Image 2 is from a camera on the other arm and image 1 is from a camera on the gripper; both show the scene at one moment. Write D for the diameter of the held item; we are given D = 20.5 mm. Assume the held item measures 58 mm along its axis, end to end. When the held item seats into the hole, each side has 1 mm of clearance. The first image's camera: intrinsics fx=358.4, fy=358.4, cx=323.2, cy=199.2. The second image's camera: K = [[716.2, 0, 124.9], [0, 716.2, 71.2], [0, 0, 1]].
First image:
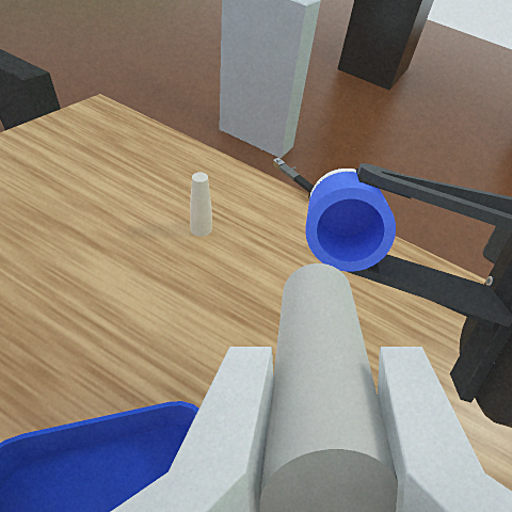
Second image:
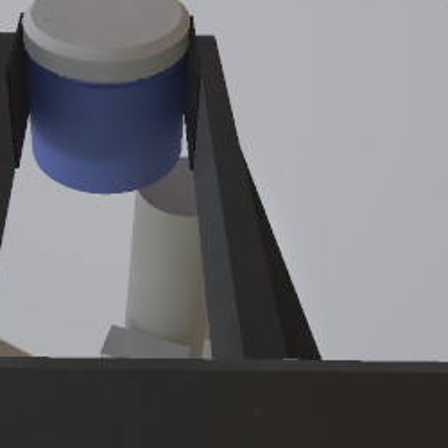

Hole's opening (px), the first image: (350, 231)
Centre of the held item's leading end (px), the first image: (317, 294)
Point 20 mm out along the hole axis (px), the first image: (355, 258)
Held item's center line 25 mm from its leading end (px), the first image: (320, 350)
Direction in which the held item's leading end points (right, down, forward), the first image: [-0.05, -0.27, 0.96]
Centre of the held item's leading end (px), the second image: (182, 184)
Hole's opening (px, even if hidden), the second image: (107, 142)
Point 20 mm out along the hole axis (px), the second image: (107, 215)
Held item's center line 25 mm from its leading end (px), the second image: (172, 266)
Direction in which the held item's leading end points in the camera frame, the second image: [0.06, -0.86, -0.51]
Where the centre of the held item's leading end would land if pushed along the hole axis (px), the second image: (187, 125)
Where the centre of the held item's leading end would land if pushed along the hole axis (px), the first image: (318, 268)
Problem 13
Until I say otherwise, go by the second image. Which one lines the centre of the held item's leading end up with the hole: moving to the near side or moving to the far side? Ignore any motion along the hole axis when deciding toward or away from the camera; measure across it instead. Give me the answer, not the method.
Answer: Near side
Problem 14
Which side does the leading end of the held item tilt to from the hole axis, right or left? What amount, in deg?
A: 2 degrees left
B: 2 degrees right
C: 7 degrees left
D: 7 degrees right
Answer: B
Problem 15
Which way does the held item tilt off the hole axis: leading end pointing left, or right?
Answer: Right
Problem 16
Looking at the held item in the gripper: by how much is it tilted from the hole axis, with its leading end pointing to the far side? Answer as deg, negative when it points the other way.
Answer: 3
